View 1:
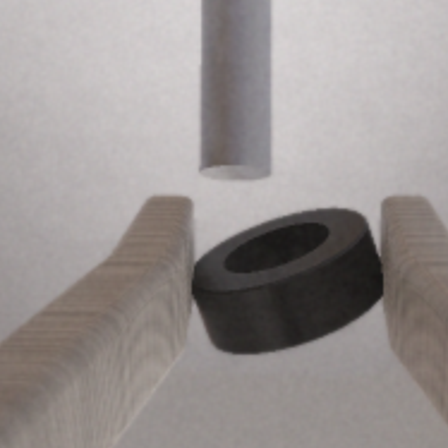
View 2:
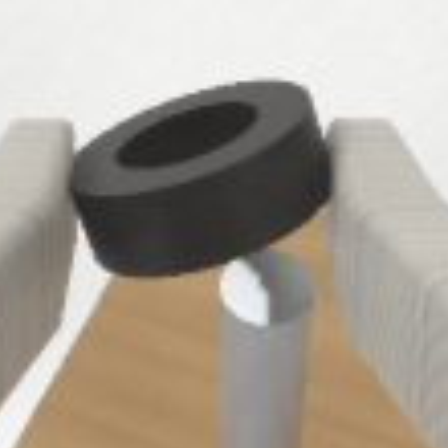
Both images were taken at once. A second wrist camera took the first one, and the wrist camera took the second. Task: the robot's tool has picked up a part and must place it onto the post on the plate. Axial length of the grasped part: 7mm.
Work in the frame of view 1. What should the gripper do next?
Swing the part's rear end 18.8° left and 29.2° closer to the camera, pivoting on its leading end. Move the part 4.2 mm left. Then guide it straight on.
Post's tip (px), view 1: (235, 173)
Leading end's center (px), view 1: (276, 247)
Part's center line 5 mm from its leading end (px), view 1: (291, 290)
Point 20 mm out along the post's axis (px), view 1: (234, 368)
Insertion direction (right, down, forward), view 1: [0.00, -0.99, 0.17]
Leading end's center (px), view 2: (215, 217)
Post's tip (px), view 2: (267, 286)
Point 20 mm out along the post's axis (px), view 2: (275, 119)
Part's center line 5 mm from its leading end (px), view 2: (195, 158)
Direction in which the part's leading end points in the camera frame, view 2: [0.31, 0.89, 0.34]
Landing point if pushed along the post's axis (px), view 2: (214, 275)
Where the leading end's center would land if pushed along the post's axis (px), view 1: (276, 175)

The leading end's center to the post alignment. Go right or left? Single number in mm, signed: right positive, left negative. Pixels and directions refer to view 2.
+4.2

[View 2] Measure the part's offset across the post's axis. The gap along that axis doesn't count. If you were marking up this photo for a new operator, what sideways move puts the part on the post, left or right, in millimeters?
Right, 4.2 mm
